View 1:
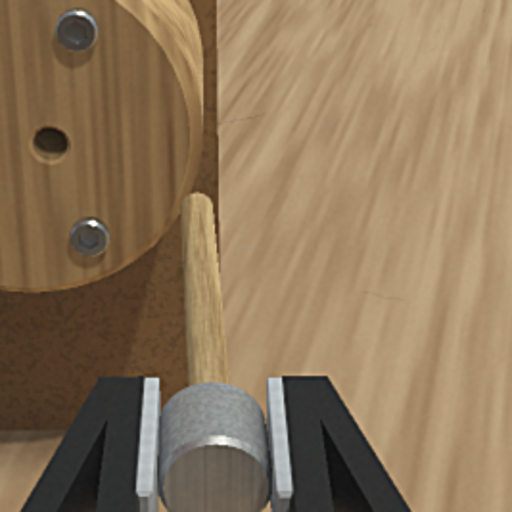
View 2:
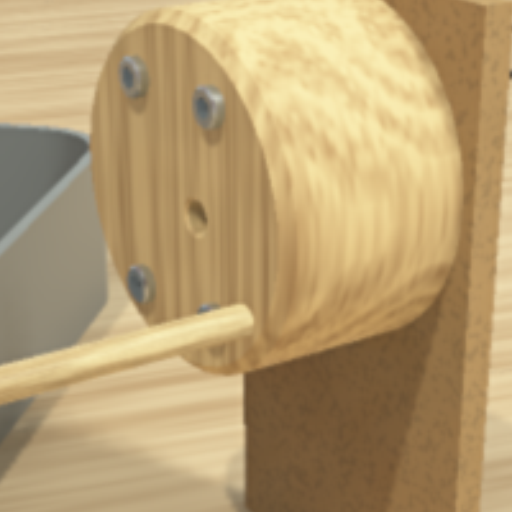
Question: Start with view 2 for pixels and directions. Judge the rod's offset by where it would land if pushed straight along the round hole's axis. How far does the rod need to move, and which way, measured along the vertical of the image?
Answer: 14.4 mm toward the top

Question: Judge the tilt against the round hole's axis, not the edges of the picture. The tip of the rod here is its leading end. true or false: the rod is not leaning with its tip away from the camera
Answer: false

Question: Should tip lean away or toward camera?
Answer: toward

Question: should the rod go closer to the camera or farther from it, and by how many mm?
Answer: farther from the camera, 15.2 mm

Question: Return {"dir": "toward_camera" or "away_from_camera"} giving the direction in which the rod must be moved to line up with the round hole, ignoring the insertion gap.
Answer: {"dir": "away_from_camera"}
